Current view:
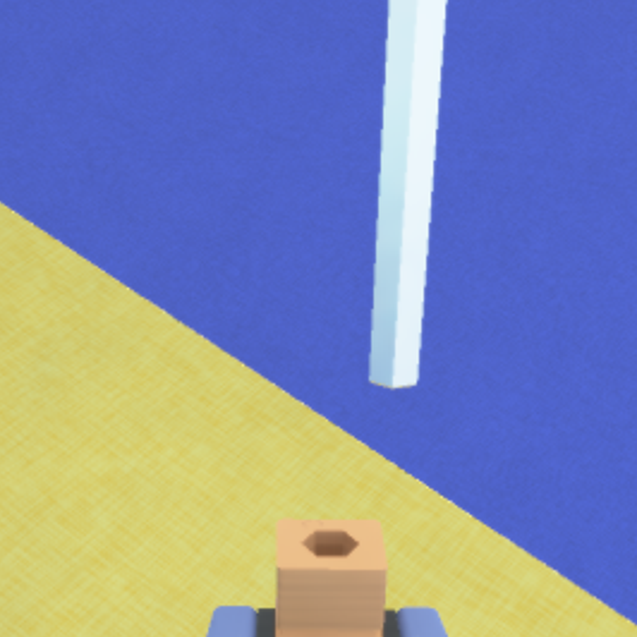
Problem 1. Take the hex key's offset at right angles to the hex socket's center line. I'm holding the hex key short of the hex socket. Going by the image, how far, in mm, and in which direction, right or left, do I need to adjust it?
5 mm, left
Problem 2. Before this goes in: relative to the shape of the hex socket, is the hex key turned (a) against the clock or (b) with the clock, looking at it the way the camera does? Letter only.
a
